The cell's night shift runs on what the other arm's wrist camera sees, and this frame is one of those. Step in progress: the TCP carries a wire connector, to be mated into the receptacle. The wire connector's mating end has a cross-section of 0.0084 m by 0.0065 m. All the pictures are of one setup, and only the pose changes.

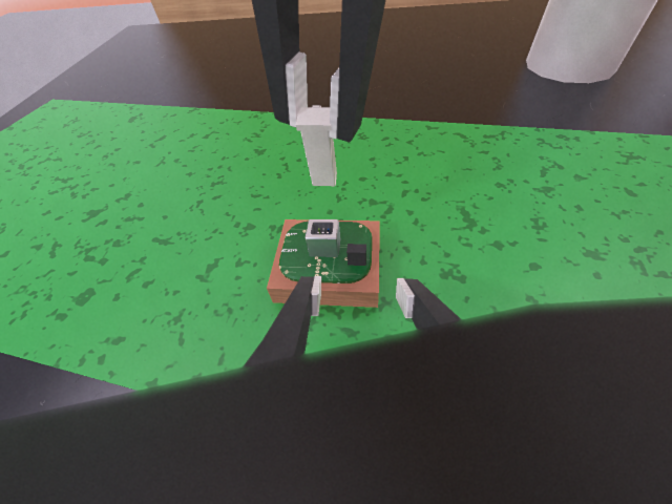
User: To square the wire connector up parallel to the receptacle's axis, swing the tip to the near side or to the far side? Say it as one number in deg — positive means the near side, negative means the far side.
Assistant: 13
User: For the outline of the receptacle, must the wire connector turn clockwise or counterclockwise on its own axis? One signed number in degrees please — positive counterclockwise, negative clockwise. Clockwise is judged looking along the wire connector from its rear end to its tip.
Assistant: 1
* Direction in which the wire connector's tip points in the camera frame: [0.07, 0.44, 0.90]

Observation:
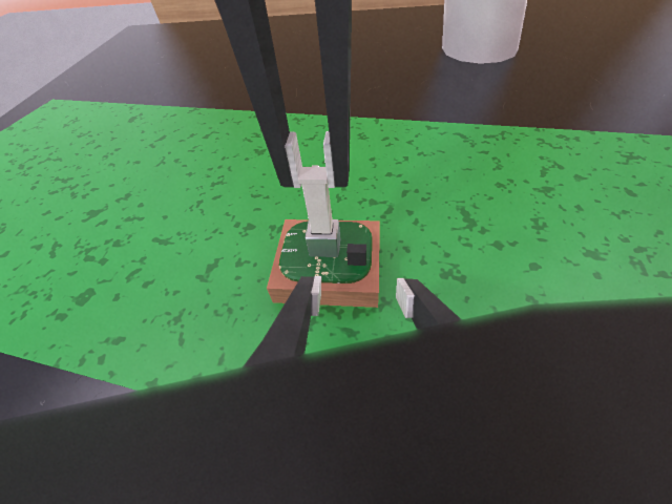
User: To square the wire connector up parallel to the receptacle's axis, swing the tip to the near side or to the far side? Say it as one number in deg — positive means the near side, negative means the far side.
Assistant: 0
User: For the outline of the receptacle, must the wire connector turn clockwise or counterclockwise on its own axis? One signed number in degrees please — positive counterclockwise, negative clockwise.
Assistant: 0
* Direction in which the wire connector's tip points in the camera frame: [0.07, 0.63, 0.77]

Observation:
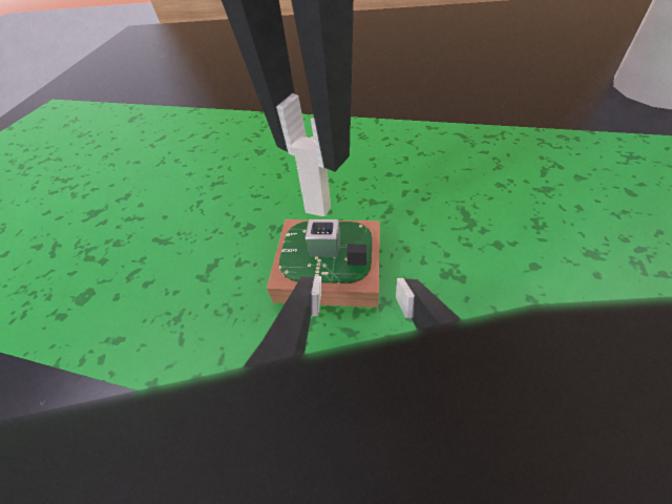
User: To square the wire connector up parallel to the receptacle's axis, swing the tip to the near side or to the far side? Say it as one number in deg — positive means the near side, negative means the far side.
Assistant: -3
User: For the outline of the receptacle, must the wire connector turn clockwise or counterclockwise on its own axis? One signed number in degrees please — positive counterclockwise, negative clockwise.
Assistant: 15
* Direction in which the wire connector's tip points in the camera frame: [0.07, 0.67, 0.74]
